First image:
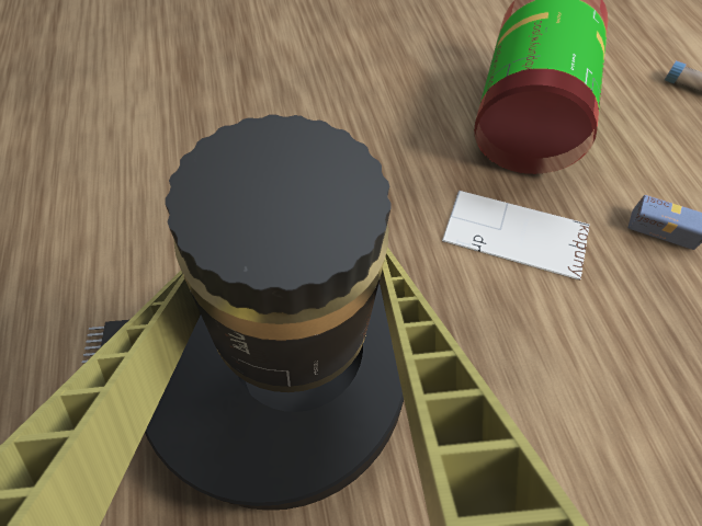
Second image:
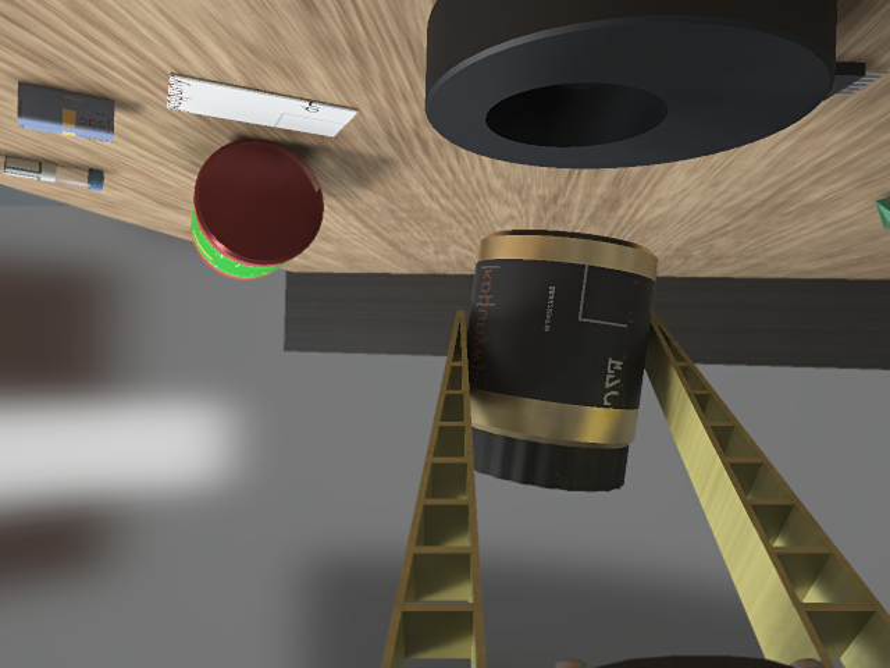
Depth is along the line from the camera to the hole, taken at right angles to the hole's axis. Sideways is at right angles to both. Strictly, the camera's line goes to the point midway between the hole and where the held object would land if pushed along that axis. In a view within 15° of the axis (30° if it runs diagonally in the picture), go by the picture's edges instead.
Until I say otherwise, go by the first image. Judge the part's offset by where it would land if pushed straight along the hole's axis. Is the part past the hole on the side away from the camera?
No
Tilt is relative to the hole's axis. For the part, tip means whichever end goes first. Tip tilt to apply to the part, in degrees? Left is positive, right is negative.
-6°
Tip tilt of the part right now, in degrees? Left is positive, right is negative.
+6°
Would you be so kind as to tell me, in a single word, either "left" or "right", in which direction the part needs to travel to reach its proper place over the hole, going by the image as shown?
left
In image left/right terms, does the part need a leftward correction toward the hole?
Yes
